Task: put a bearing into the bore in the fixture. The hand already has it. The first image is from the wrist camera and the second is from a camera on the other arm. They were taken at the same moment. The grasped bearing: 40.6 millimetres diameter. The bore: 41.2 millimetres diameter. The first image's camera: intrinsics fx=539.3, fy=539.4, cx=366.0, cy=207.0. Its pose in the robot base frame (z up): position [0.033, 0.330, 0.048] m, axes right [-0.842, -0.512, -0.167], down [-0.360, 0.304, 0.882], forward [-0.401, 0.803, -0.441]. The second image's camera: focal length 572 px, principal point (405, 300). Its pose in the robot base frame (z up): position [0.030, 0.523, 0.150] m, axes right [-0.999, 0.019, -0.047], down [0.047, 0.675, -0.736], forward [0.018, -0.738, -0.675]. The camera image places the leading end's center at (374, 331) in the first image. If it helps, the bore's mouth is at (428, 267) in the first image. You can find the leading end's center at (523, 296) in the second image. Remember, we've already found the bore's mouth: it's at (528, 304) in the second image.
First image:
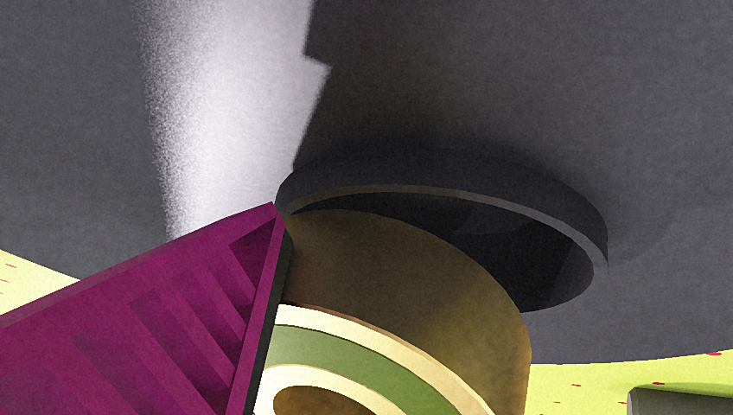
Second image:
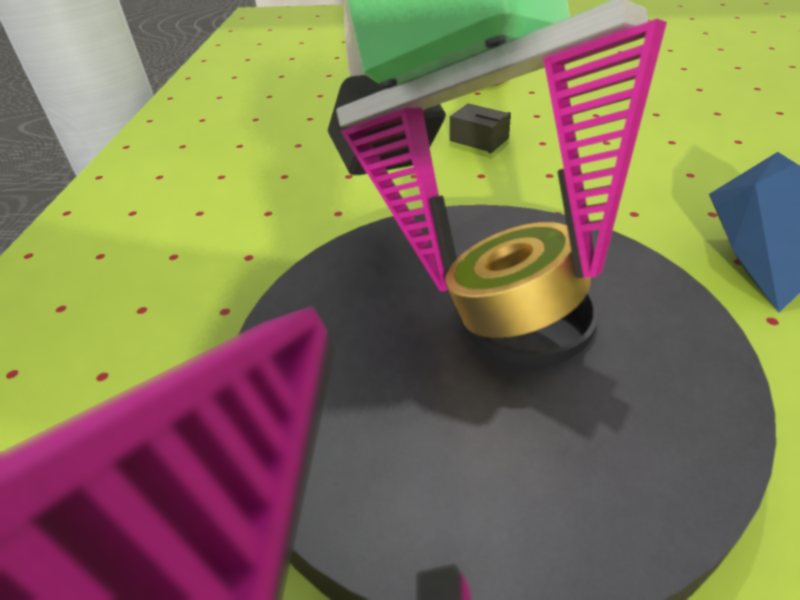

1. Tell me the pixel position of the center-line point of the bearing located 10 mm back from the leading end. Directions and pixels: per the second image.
(513, 269)

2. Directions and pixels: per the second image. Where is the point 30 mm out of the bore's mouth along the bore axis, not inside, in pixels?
(538, 228)

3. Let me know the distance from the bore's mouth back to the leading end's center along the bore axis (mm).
8.9 mm

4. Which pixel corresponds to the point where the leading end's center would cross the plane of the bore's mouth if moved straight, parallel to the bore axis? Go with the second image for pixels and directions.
(521, 317)

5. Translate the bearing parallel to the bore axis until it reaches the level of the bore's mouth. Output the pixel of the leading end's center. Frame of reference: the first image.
(384, 268)

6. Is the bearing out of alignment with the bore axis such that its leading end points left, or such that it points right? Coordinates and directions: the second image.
right

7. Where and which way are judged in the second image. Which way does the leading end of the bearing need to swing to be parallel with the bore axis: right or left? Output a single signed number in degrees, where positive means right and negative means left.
-24

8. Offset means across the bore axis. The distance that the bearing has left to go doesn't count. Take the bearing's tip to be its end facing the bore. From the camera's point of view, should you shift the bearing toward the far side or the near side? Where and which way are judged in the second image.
The far side

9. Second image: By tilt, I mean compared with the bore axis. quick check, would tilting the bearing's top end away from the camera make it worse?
yes

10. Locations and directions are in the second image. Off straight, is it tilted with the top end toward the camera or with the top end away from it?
Top away
